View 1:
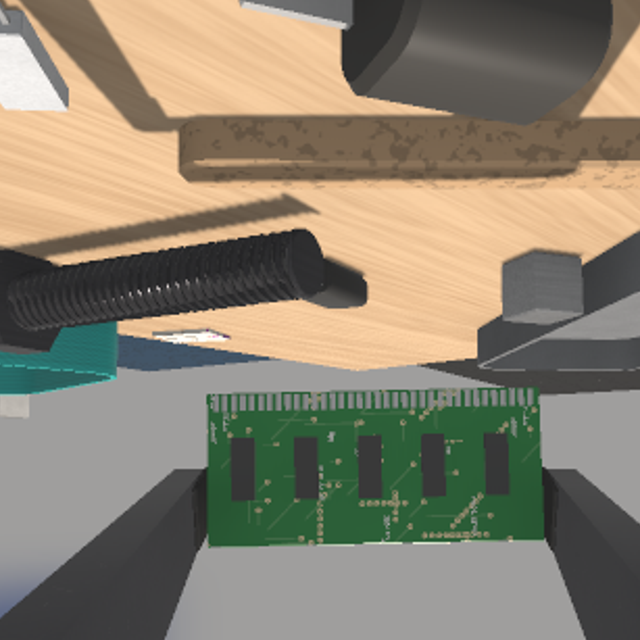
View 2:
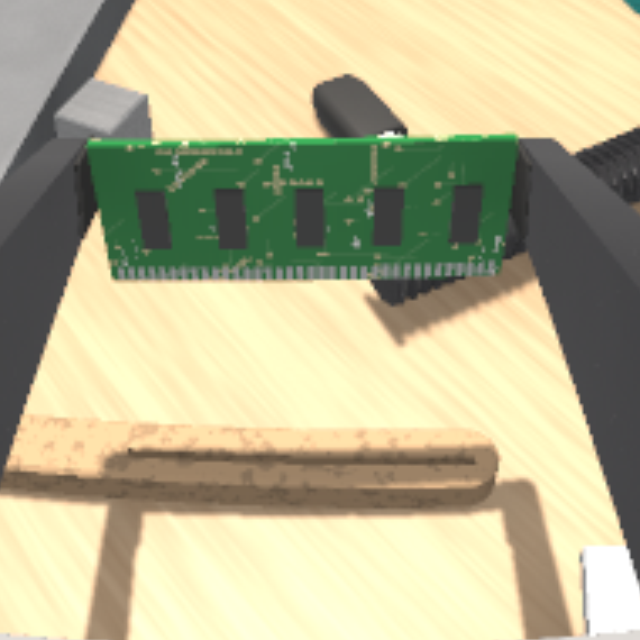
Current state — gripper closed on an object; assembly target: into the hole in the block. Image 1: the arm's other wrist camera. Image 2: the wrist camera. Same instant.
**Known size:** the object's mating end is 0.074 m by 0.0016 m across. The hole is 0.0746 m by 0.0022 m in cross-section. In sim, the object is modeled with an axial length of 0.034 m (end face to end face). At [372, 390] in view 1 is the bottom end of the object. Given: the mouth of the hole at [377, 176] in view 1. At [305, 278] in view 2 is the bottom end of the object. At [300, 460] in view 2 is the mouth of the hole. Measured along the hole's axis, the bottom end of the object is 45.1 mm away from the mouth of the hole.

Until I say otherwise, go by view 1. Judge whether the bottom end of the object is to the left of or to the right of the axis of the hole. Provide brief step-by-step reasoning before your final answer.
Leading end at [372, 390], hole at [377, 176]
Gap along the axis ≈ 45.1 mm
Pushed straight in, it lands at [371, 195]
Its miss has a component of 6.9 px left
Scale that way ≈ 4.5 px/mm
Offset = 6.9 / 4.5 = 1.5 mm
Final answer: left
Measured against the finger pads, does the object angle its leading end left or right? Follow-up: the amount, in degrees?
1° left
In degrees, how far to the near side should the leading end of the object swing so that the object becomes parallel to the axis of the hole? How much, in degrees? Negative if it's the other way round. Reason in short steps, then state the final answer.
If it were straight, the object would be seen about 84° from end-on
It's seen about 85° from end-on
Its rear end leans 85 - 84 = 1° to the far side, so its leading end points to the near side
Final answer: -1
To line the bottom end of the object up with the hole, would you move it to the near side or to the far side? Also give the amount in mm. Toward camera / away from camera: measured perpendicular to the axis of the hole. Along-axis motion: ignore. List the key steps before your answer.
View 1: leading end at [372, 390], hole at [377, 176]
View 2: leading end at [305, 278], hole at [300, 460]
Let g be the gap along the axis, d the offset away from view 1's camera, and s the offset to the right in view 1
s ≈ -1.5 mm
In view 1 it looks 46.6 mm out along the axis: 0.94 g + 0.35 d = 46.6
In view 2 it looks 34.6 mm out along the axis: 0.53 g + 0.84 d + 0.01 s = 34.6
Solving: g = 44.7 mm, d = 13.0 mm
Final answer: 13.0 mm to the near side
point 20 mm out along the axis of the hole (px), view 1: [378, 267]
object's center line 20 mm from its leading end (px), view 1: [374, 480]
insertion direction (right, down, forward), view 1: [-0.01, -0.99, 0.11]
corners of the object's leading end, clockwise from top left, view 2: [121, 275], [490, 270], [491, 276], [120, 281]
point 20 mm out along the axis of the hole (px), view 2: [299, 407]
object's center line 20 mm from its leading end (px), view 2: [303, 201]
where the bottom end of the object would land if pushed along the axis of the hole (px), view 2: [307, 413]
